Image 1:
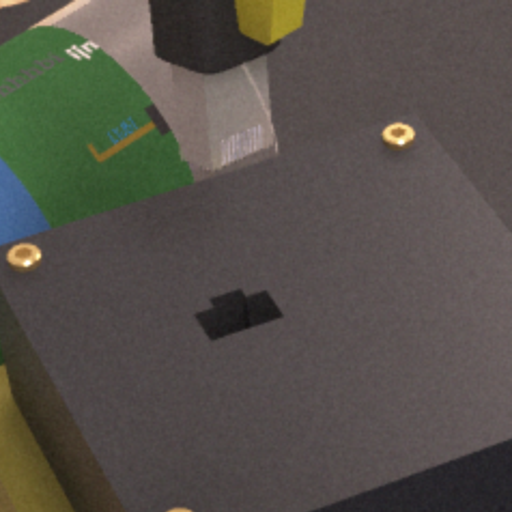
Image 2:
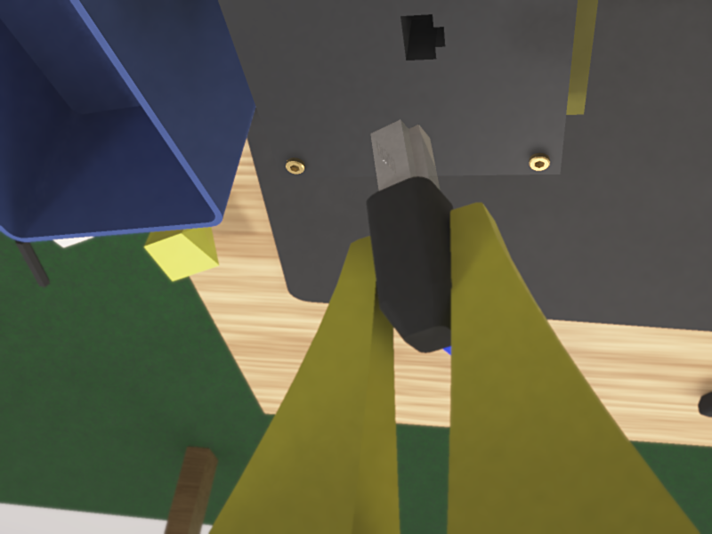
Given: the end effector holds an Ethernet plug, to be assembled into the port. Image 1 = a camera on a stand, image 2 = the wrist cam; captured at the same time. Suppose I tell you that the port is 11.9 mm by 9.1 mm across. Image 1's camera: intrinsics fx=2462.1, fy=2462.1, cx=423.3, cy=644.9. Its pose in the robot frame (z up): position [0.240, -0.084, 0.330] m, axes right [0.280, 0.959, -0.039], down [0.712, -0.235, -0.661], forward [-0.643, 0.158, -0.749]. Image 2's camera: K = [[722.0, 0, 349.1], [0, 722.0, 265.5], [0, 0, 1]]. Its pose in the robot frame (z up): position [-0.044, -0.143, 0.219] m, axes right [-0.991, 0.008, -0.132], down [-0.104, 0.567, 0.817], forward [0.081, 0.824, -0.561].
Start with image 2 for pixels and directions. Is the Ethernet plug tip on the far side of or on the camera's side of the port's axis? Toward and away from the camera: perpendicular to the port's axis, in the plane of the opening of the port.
far side
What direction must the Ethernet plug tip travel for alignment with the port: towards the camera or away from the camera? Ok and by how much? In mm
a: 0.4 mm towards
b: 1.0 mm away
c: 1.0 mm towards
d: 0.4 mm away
c
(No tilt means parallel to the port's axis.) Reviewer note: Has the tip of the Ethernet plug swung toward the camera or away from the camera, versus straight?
The tip has swung 3° toward the camera.
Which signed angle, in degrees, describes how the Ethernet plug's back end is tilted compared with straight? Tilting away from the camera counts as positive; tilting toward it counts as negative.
+3°
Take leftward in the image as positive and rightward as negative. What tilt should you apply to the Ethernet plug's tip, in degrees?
-13°
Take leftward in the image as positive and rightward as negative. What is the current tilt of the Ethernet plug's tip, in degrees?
13°
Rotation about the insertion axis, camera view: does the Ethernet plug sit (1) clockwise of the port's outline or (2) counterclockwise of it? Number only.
2
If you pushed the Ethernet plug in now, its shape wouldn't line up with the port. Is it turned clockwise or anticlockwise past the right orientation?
It's turned anticlockwise past it.
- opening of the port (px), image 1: (238, 315)
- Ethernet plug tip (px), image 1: (227, 153)
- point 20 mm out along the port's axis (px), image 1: (225, 209)
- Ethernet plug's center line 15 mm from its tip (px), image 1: (218, 51)
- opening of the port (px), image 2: (418, 38)
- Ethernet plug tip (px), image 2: (399, 141)
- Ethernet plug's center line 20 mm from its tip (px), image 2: (413, 225)
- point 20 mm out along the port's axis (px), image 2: (411, 100)
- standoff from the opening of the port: 30.8 mm
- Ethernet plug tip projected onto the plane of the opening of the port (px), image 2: (412, 41)
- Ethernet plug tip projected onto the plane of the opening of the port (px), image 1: (247, 319)
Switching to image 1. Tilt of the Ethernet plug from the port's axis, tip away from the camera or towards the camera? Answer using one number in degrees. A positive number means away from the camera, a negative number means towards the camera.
-13
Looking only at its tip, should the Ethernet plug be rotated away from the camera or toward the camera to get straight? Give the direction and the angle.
Away from the camera, 13°
